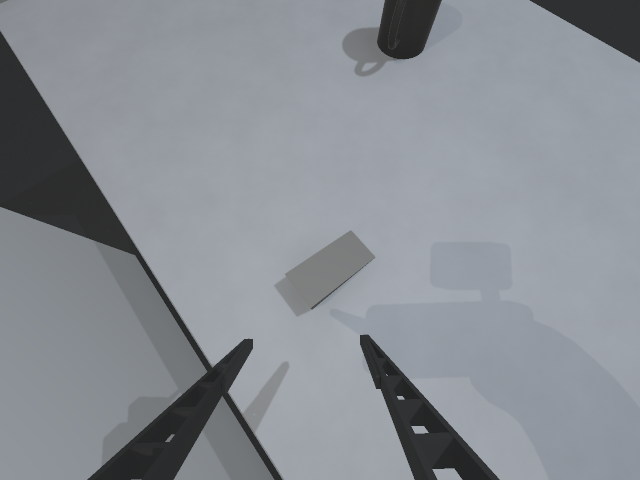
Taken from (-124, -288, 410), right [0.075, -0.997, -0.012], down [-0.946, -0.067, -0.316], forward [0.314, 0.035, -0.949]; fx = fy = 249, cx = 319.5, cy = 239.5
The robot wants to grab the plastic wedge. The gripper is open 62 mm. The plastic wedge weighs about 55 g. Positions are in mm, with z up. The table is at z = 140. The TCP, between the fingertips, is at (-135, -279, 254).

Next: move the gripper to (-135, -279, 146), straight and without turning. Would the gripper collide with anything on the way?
No.

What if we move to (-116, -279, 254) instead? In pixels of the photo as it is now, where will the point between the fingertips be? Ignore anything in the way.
(309, 307)

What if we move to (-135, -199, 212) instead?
(204, 328)

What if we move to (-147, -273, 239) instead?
(296, 358)

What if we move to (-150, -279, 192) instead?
(309, 355)

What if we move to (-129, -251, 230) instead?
(269, 325)

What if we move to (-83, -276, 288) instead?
(306, 238)

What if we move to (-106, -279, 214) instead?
(313, 297)

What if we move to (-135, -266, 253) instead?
(284, 339)
